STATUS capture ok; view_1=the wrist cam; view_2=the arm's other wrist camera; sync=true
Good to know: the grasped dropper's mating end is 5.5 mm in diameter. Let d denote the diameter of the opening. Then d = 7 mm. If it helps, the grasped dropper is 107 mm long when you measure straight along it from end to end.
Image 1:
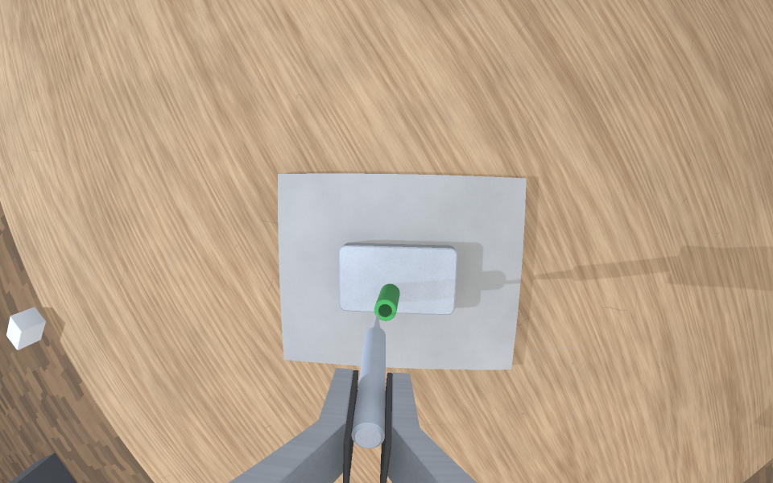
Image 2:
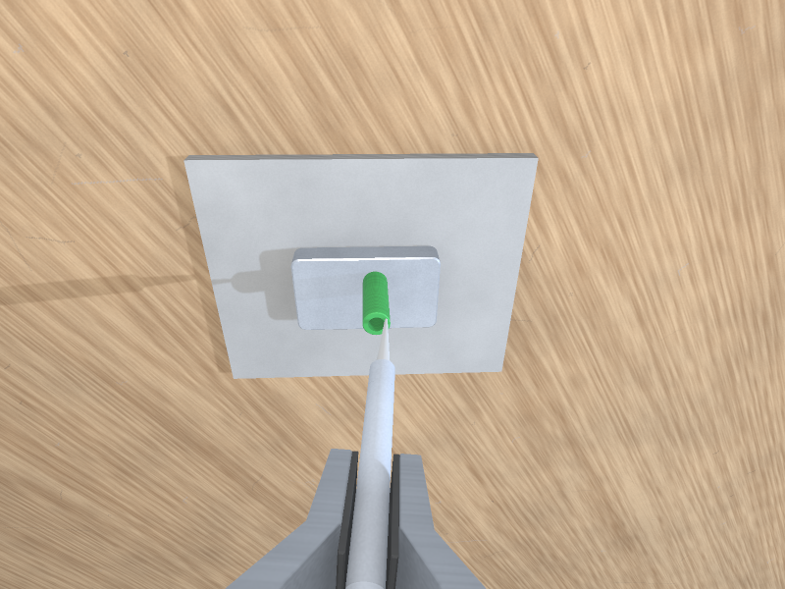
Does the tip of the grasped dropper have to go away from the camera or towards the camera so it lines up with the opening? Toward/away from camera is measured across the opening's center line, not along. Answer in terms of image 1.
towards
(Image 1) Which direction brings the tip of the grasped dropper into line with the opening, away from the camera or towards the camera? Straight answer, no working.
towards
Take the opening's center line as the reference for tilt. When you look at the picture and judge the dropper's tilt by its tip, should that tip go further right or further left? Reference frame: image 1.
The tip should go further right.
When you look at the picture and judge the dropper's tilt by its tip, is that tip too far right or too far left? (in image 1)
The tip is too far left.
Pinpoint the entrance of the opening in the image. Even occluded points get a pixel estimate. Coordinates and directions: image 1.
(385, 310)
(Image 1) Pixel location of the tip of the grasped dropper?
(377, 314)
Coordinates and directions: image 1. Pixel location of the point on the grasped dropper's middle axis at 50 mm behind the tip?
(374, 354)
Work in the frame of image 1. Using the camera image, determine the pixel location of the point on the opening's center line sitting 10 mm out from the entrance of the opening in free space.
(383, 316)
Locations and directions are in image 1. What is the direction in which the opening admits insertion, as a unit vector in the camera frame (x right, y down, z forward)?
[0.08, -0.14, 0.99]
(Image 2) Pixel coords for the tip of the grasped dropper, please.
(386, 319)
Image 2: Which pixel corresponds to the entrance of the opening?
(376, 324)
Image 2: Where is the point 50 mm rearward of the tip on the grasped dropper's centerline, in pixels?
(379, 409)
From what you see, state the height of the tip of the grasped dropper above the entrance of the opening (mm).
0.2 mm
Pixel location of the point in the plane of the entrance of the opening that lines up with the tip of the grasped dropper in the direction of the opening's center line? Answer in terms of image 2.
(386, 319)
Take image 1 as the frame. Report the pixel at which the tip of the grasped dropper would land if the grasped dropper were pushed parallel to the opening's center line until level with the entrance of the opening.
(377, 314)
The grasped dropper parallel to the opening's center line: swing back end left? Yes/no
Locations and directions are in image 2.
no
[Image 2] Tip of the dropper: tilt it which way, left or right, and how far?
5° to the left
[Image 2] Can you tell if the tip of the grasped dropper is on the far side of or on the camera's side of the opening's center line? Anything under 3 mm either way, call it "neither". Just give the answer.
neither
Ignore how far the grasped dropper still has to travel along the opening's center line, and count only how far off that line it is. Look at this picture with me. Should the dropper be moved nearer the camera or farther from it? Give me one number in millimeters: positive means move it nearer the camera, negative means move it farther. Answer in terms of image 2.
-2.2 mm
